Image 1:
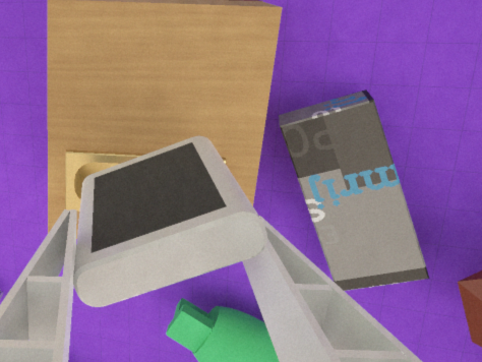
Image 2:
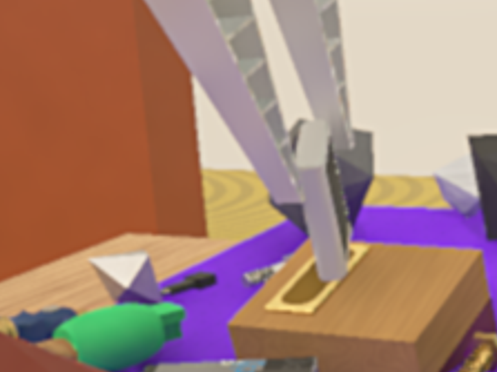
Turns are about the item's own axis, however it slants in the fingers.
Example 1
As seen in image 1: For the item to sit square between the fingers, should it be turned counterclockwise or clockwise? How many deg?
23° clockwise

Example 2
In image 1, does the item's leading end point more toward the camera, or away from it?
away

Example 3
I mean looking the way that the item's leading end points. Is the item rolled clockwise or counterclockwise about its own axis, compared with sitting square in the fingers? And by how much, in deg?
23° counterclockwise
